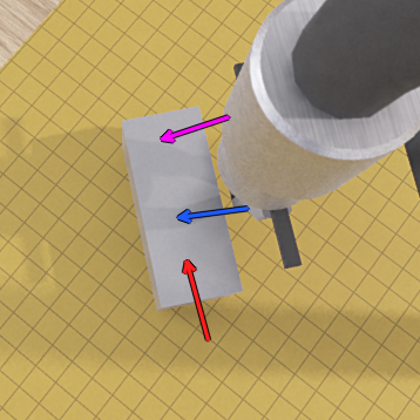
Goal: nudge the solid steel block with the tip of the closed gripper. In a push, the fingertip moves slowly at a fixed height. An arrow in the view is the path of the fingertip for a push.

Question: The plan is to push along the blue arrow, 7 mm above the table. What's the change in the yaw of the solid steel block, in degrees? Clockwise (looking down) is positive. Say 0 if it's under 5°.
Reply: 0
